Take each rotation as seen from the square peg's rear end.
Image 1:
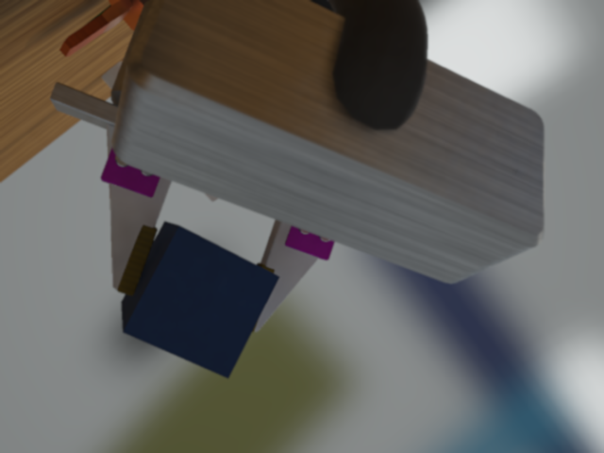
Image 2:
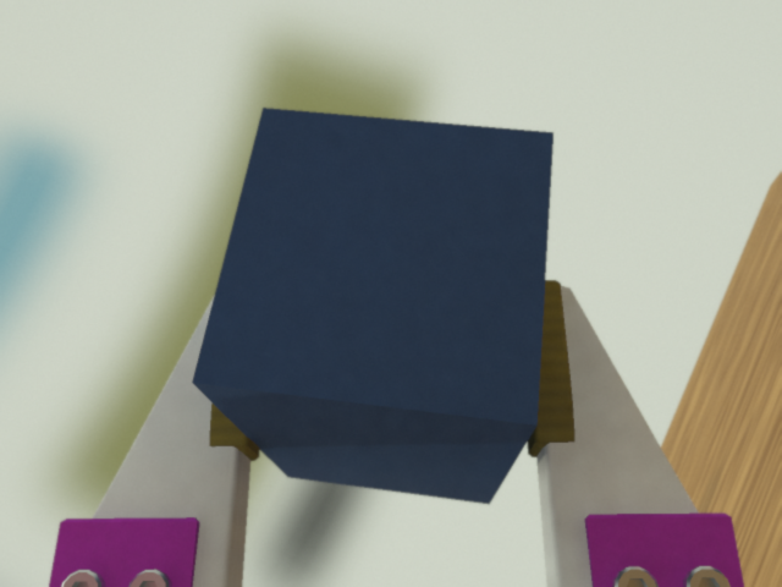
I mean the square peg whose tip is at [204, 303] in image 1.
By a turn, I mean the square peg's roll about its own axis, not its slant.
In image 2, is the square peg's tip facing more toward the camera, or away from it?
toward
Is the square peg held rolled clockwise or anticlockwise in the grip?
anticlockwise
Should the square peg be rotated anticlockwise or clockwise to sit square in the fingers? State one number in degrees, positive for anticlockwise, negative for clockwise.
-8
